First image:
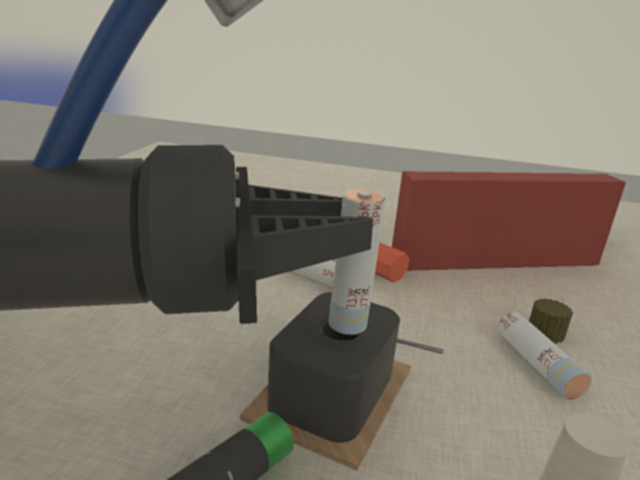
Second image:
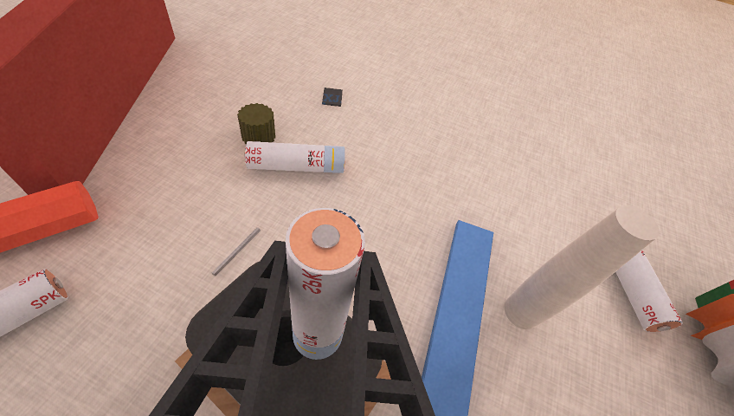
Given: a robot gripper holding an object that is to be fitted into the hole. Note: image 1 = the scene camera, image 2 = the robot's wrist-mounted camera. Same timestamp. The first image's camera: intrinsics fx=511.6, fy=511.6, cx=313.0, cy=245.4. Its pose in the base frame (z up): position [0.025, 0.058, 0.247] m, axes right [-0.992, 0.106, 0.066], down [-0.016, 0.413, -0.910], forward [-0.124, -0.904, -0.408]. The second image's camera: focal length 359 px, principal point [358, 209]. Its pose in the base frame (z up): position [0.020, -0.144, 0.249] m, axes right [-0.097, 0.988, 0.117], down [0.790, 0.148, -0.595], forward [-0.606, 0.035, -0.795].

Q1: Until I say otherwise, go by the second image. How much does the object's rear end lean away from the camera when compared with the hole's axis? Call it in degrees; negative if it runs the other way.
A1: 1
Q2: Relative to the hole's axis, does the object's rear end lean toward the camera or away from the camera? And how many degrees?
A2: Away, 1°
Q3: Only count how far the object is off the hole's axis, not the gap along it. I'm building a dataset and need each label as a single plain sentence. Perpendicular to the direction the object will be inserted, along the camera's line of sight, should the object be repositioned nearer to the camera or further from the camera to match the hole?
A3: It should be repositioned further from the camera.
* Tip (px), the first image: [347, 324]
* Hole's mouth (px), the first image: [341, 327]
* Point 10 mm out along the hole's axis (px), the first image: [342, 310]
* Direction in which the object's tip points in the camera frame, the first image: [-0.08, 0.91, 0.41]
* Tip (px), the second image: [317, 334]
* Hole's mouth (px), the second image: [285, 338]
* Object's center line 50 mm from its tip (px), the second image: [323, 269]
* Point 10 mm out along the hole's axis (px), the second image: [283, 330]
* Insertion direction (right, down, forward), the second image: [-0.12, 0.60, 0.79]
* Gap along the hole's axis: 10.3 mm
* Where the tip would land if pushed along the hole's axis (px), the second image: [317, 342]
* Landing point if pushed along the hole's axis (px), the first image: [345, 341]
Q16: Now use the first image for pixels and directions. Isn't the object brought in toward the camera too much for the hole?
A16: Yes
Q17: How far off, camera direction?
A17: 12.3 mm too close to the camera.
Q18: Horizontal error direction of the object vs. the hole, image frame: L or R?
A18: R
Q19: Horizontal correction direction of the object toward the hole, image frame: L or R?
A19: L
